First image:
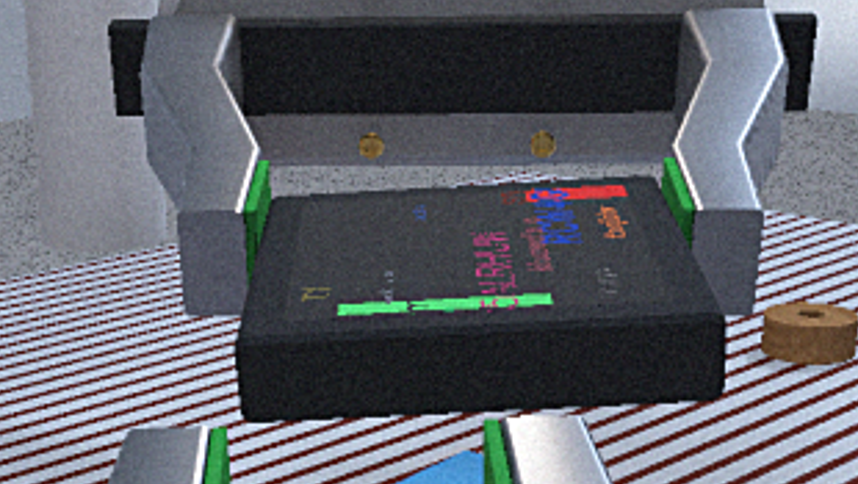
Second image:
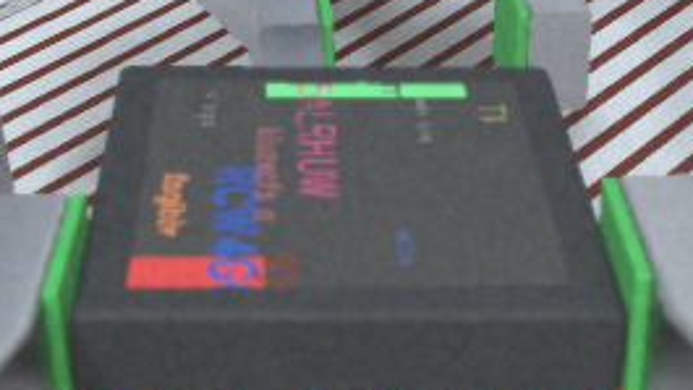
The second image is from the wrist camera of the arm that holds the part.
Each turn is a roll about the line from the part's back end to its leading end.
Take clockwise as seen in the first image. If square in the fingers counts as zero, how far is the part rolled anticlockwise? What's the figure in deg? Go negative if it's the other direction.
3
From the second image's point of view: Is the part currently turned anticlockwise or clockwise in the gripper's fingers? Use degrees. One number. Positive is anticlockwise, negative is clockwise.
-3
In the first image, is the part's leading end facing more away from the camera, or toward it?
toward
